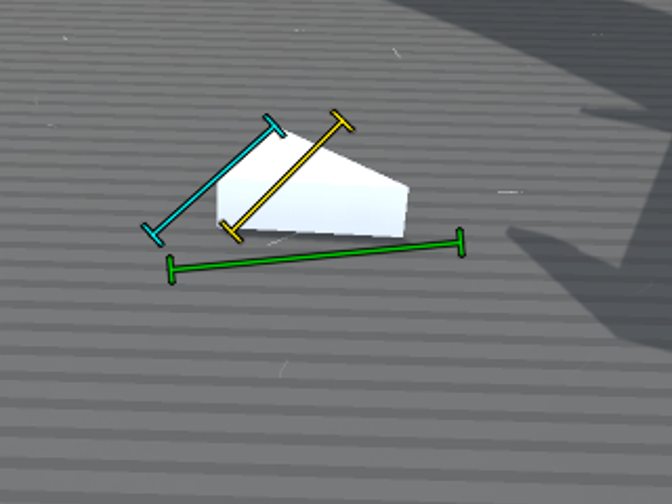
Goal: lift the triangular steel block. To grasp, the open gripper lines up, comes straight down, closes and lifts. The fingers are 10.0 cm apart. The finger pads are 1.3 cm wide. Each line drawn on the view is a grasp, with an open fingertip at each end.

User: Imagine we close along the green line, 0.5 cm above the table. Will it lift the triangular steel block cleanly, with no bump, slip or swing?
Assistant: No
